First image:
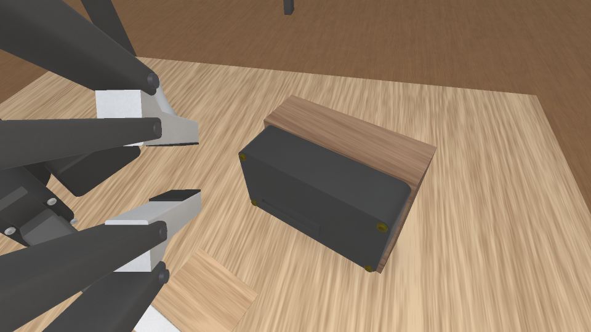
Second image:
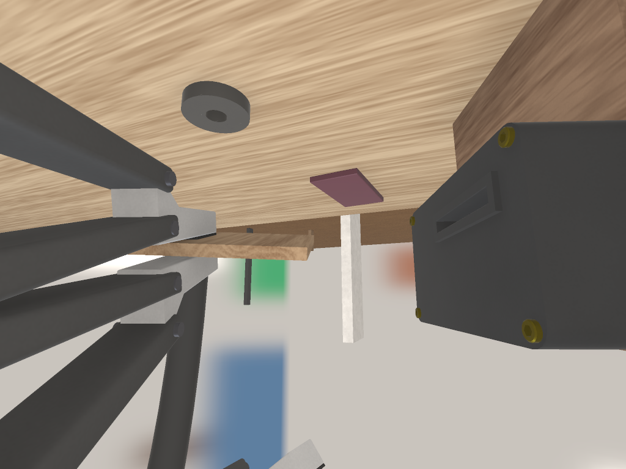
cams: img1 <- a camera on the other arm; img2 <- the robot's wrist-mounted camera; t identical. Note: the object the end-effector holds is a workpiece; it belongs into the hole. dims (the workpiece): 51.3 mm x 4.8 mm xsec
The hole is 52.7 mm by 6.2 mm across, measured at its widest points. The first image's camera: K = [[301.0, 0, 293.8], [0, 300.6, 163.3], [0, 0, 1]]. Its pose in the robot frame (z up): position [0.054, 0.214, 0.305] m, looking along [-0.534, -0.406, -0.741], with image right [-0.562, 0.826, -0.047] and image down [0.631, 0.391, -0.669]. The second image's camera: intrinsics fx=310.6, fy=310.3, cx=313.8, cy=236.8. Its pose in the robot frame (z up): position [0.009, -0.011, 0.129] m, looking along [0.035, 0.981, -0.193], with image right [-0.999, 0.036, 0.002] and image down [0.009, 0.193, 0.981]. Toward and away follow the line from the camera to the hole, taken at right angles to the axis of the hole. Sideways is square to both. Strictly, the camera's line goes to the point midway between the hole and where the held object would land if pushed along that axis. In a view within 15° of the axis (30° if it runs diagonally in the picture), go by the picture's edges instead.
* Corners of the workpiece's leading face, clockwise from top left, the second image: (314, 235), (313, 244), (307, 260), (307, 247)
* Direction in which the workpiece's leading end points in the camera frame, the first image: [0.56, -0.66, 0.50]
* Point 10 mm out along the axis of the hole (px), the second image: (434, 214)
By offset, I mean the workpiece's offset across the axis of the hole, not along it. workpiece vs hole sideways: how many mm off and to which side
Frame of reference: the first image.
7.5 mm, left
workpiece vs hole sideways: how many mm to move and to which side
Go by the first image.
7.5 mm, right
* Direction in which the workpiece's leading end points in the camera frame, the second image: [1.00, 0.03, -0.04]
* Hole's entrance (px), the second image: (456, 214)
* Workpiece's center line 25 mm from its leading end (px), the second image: (254, 243)
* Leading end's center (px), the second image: (311, 245)
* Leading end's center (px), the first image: (228, 270)
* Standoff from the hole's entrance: 64.9 mm
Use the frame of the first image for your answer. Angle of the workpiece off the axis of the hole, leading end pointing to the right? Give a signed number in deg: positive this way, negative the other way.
-1
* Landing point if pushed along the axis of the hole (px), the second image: (461, 244)
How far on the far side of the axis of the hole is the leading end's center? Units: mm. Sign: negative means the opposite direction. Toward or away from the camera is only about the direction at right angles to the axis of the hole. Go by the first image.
-12.0
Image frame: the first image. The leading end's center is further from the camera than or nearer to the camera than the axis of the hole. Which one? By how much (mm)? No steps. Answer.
12.0 mm nearer
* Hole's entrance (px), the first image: (287, 214)
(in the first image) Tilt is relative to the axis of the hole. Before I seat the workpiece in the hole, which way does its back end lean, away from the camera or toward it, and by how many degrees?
Away from the camera, by 2 degrees.
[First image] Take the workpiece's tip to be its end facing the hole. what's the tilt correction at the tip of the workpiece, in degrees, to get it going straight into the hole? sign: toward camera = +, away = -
-2°
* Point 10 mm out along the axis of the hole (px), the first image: (279, 223)
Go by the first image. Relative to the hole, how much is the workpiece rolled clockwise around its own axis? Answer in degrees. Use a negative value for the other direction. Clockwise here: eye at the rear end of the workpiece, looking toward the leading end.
+16
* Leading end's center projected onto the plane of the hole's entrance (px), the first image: (283, 203)
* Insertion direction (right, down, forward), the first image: [0.56, -0.63, 0.53]
